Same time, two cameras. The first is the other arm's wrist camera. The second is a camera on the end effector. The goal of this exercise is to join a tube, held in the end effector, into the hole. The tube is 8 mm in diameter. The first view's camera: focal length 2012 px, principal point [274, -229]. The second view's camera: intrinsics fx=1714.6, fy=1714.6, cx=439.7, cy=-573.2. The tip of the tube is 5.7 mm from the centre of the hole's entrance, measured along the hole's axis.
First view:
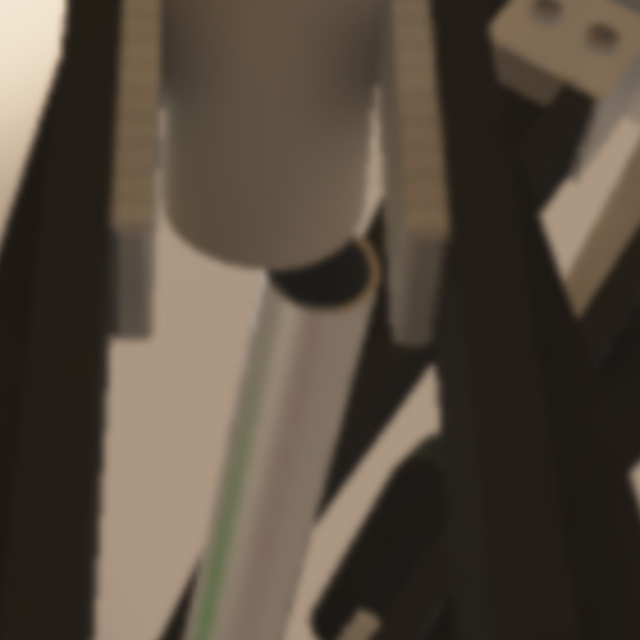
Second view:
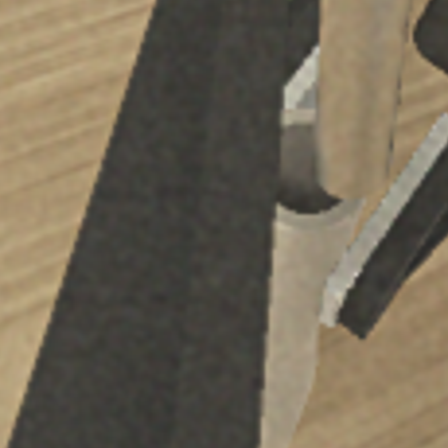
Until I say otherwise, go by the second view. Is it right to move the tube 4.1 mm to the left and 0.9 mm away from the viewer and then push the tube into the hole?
No. Swing the tube's tail end 7 degrees to the right and 4 degrees away from the viewer, pivoting on its tip. Then make that move, and guide it straight in.
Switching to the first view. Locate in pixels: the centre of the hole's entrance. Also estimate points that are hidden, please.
[263, 199]
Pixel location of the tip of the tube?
[321, 265]
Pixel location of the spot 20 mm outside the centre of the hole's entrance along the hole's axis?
[252, 403]
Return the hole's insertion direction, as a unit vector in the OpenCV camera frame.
[0.04, -0.85, -0.52]
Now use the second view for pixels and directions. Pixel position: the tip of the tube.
[351, 160]
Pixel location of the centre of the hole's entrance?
[306, 167]
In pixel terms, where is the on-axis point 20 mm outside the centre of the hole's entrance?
[340, 60]
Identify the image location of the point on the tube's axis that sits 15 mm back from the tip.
[358, 82]
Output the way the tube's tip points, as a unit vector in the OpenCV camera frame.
[-0.08, 0.77, 0.63]
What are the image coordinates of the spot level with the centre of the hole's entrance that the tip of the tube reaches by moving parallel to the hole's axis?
[341, 189]
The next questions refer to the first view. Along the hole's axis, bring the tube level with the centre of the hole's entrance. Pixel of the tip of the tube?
[325, 204]
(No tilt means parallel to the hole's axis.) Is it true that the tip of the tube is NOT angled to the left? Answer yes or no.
yes
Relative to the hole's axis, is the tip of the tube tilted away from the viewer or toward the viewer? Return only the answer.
Toward
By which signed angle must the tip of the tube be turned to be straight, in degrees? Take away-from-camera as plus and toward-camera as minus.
+5°
